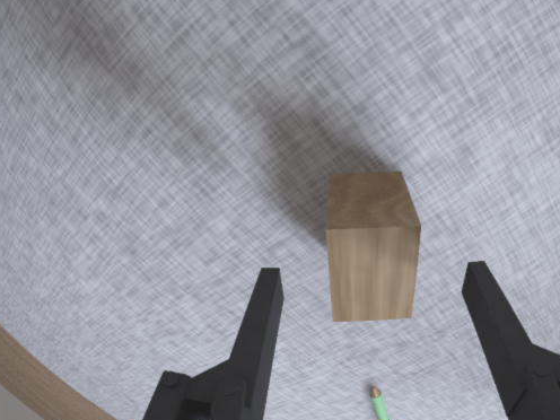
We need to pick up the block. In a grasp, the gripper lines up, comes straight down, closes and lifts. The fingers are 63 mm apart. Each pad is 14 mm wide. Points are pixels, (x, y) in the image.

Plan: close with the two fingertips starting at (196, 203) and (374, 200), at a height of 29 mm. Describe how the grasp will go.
A finger hits the block on the way in.
